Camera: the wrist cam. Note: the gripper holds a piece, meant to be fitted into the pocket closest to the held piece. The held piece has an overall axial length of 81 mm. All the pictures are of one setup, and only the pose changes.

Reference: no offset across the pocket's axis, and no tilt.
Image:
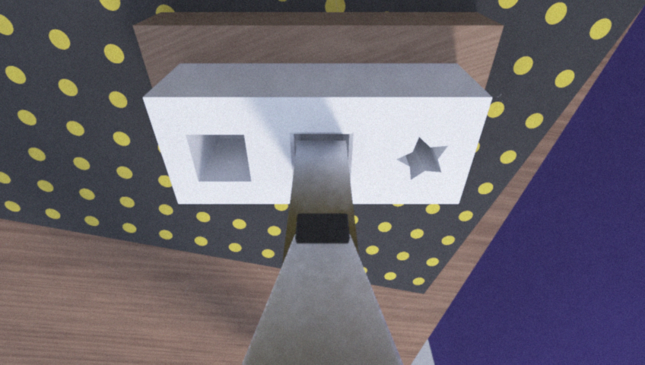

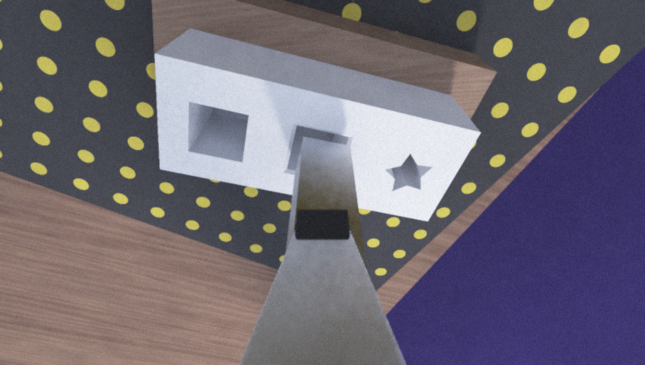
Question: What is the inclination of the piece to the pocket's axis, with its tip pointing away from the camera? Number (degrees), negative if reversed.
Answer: 0
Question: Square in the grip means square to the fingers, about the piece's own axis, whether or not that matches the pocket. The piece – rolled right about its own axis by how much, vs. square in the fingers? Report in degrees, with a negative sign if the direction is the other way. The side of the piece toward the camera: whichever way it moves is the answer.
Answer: 13
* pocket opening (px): (316, 155)
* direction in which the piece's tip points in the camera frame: [0.00, -0.60, 0.80]

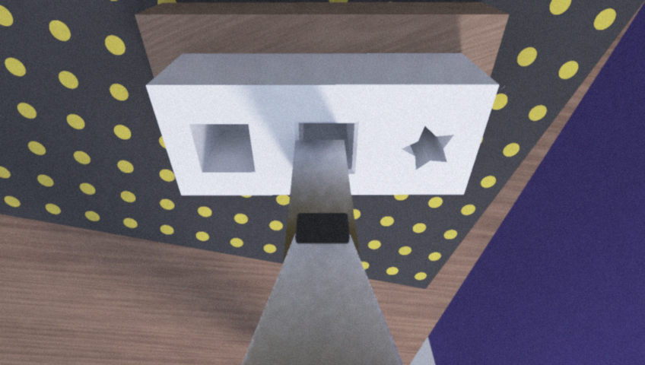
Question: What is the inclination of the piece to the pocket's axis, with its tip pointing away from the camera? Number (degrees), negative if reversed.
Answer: 0
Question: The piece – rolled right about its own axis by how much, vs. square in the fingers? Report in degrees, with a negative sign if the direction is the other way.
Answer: 0
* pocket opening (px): (326, 149)
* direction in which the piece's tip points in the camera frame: [-0.02, -0.60, 0.80]

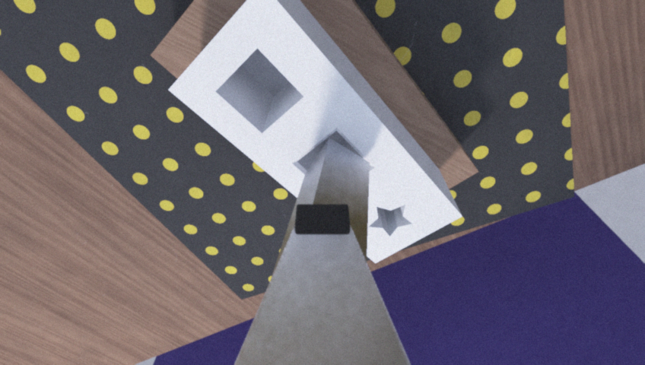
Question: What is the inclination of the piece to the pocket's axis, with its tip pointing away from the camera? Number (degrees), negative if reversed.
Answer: 3
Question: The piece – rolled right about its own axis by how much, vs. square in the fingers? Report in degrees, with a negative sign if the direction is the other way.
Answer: 31
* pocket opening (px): (333, 165)
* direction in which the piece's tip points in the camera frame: [0.13, -0.55, 0.82]
